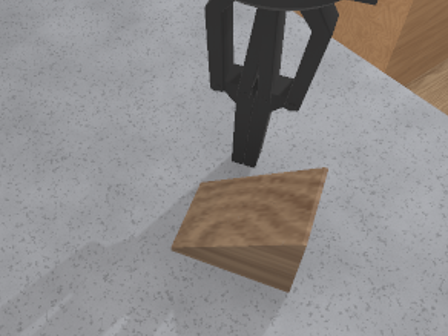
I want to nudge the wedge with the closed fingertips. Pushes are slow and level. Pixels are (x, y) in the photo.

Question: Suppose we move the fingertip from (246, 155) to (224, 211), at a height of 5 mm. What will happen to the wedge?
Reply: It slides, and turns counterclockwise by about 25° (seen from above).

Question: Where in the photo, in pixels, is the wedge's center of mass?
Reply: (262, 224)

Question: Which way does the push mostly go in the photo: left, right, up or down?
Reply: down
